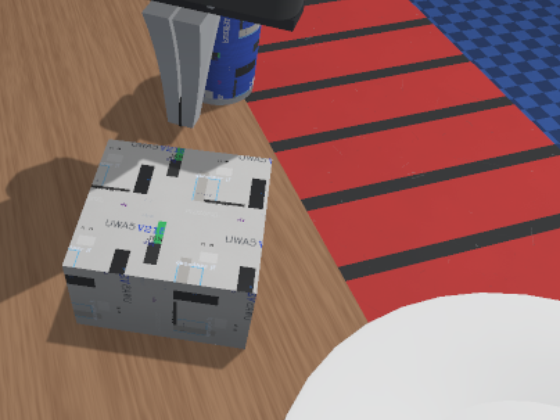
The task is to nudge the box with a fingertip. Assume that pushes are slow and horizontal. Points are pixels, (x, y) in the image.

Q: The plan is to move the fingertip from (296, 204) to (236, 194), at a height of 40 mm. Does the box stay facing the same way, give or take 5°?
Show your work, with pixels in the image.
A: In the image, it goes mostly left.
The center of mass is at (174, 241). Projected to the push's height, it's at (174, 223).
The push's line passes above the center of mass.
Pushing left, above the center of mass, turns it counterclockwise.
Answer: No
